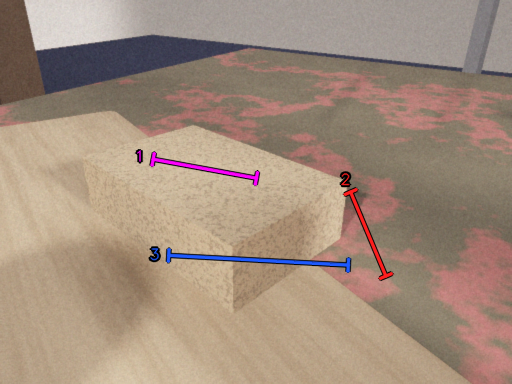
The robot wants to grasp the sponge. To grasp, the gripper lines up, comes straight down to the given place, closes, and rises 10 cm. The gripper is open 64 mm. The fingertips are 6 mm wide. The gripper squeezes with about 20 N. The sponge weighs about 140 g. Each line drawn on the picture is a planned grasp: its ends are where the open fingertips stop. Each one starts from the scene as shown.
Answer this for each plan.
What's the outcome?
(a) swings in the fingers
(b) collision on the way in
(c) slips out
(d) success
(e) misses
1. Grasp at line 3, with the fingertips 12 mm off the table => c
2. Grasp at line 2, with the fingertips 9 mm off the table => e
